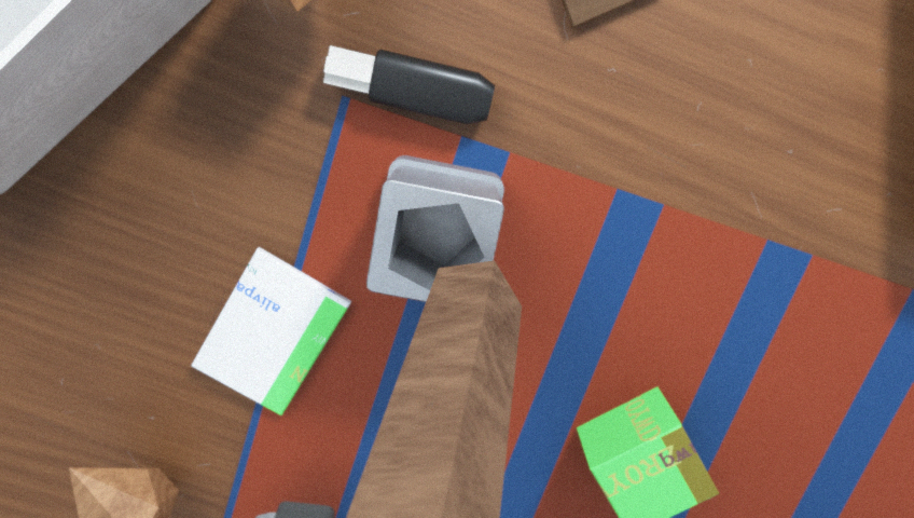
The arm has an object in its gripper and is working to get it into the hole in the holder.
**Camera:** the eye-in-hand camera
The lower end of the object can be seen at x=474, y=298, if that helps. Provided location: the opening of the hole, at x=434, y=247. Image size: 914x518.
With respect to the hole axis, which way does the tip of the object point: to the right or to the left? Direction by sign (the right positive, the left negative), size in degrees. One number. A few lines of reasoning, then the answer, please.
Tip at x=474, y=298
50 mm back along its center line: x=444, y=423
If it were straight, that would be at x=478, y=382
The difference has a component of 31.1 px to the left
At about 5.24 px/mm, that's 31.1 / 5.24 = 5.9 mm
Its tail end leans asin(5.9 / 50) = 7° that way, so its tip points to the right
Final answer: 7

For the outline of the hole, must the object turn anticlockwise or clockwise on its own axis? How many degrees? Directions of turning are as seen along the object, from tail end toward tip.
Clockwise, 4°

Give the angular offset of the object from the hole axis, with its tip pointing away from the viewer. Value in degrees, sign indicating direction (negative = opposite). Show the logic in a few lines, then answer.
Tip at x=474, y=298
50 mm back along its center line: x=444, y=423
If it were straight, that would be at x=478, y=382
The difference has a component of 45.7 px away from the viewer
At about 4.79 px/mm, that's 45.7 / 4.79 = 9.5 mm
Its tail end leans asin(9.5 / 50) = 11° that way, so its tip points toward the viewer
Final answer: -11

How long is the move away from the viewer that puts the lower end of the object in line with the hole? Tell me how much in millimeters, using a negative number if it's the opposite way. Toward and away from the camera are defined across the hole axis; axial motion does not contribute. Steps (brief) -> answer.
Tip at x=474, y=298, hole at x=434, y=247
Gap along the axis ≈ 19.0 mm
Pushed straight in, it lands at x=473, y=278
Its miss has a component of 28.4 px away from the viewer
Scale that way ≈ 3.38 px/mm
Offset = 28.4 / 3.38 = 8.4 mm
Final answer: -8.4
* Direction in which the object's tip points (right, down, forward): [0.14, -0.43, 0.89]
